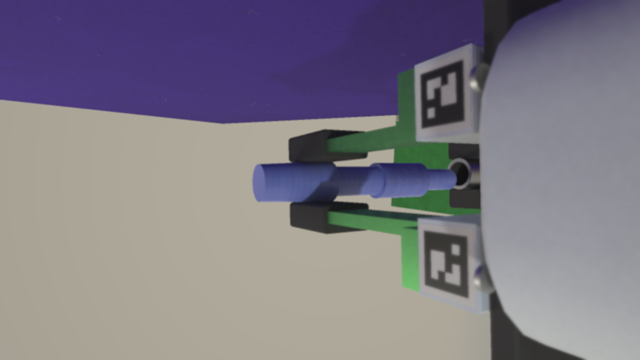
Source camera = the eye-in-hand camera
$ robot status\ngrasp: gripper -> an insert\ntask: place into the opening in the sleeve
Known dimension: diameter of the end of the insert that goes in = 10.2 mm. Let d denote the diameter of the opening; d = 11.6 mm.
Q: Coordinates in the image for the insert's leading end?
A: (449,179)
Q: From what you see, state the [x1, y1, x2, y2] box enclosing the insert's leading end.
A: [441, 169, 456, 188]
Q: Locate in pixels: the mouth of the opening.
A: (458,173)
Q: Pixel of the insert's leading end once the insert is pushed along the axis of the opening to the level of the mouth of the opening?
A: (459,178)
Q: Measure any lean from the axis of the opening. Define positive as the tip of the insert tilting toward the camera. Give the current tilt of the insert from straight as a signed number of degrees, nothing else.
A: 2.8
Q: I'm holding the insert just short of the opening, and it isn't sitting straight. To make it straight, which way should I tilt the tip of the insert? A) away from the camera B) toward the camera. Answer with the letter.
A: A
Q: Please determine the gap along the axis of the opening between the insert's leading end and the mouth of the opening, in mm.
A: 7.7 mm
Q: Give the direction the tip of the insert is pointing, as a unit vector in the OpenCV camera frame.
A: [0.87, -0.01, 0.49]
